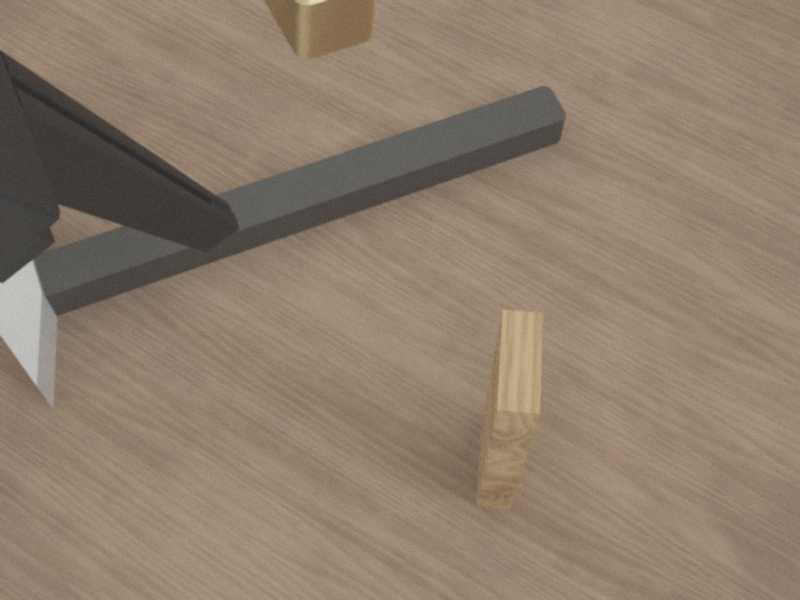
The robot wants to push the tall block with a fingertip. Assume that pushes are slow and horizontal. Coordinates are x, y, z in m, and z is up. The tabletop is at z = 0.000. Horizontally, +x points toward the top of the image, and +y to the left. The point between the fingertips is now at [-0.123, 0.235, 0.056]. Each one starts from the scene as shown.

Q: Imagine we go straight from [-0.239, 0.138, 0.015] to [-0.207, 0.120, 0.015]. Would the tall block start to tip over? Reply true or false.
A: false

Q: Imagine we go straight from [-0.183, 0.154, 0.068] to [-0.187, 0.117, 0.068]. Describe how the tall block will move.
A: It starts to tip over.

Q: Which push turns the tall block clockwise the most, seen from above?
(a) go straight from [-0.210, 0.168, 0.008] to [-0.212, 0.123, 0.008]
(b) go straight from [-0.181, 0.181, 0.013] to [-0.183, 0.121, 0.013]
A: (b)
